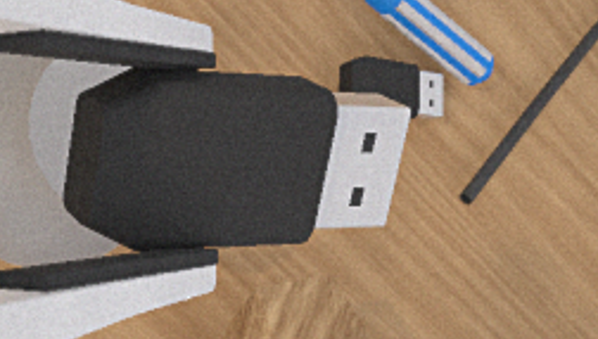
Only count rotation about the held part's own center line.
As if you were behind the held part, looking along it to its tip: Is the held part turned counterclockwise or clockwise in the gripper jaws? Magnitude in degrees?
clockwise, 19 degrees
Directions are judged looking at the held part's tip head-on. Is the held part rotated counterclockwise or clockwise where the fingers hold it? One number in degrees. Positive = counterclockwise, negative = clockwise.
19
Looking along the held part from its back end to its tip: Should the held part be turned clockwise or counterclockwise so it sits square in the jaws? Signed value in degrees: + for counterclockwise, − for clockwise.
19
